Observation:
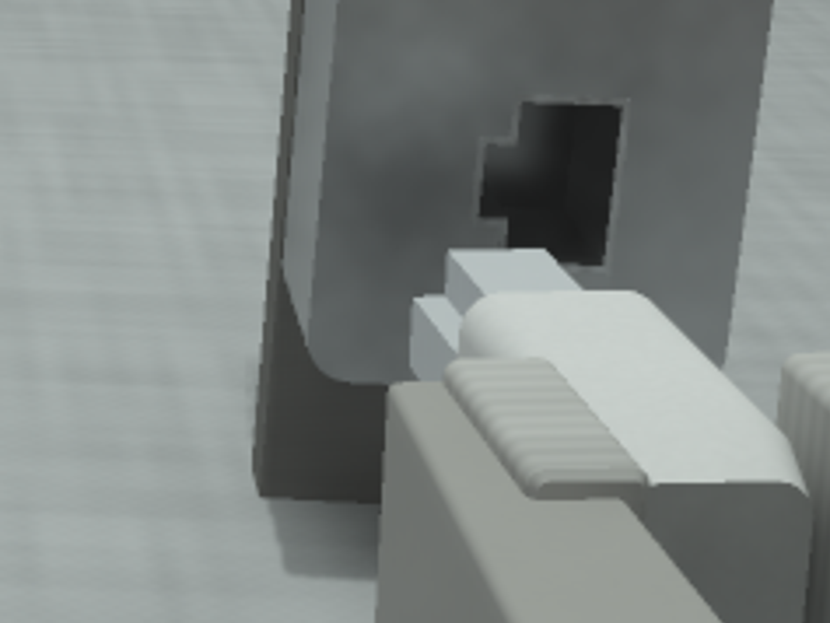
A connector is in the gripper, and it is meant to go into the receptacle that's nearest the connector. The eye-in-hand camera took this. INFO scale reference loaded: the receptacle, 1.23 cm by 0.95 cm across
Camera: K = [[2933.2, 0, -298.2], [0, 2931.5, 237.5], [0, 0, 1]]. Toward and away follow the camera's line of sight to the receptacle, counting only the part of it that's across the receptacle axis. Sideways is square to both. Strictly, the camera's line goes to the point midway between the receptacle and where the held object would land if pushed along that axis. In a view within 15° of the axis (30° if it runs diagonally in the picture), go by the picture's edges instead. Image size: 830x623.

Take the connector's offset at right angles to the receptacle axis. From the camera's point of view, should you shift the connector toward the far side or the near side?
The near side

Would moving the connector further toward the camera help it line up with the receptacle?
Yes

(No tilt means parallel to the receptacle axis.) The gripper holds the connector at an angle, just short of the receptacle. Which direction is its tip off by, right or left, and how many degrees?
Left, 5 degrees

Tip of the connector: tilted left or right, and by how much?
Left by 5°

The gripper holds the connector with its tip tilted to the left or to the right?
The tip is tilted to the left.

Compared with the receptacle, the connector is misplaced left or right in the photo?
Left

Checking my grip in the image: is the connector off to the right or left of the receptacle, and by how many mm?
Left, 9.6 mm

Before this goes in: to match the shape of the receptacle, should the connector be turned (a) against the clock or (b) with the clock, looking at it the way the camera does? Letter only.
b

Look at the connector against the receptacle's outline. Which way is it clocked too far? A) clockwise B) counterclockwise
B

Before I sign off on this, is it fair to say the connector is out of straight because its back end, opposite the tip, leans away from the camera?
Yes

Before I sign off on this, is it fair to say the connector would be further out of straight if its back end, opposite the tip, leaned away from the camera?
Yes

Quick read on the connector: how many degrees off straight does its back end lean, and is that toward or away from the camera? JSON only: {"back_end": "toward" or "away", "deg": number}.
{"back_end": "away", "deg": 3}
